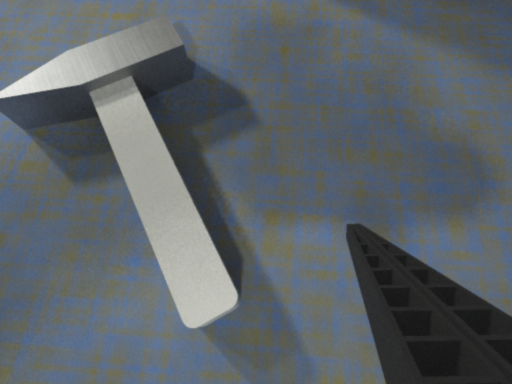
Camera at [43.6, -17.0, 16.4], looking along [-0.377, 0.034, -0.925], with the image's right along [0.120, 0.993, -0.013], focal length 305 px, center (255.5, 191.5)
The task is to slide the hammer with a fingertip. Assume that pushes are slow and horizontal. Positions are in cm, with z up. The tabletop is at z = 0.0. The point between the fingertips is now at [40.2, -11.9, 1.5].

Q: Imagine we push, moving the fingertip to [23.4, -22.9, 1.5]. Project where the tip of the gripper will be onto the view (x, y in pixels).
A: [139, 15]

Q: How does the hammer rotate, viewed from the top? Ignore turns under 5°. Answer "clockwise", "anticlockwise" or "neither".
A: anticlockwise

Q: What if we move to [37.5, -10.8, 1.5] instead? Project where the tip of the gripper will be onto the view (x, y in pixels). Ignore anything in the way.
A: [361, 179]

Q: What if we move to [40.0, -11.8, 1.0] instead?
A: [350, 228]

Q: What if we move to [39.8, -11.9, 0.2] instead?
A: [343, 228]

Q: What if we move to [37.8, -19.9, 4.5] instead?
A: [175, 180]
